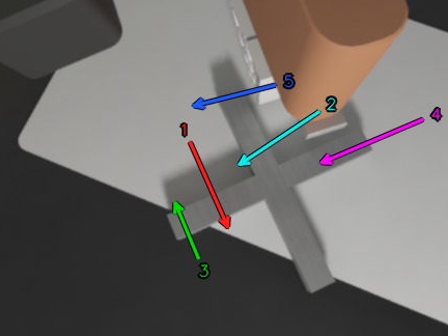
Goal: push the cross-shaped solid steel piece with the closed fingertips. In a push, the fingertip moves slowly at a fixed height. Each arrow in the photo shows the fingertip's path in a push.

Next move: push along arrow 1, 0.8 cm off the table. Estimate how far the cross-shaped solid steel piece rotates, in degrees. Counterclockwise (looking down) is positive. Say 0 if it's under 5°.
20
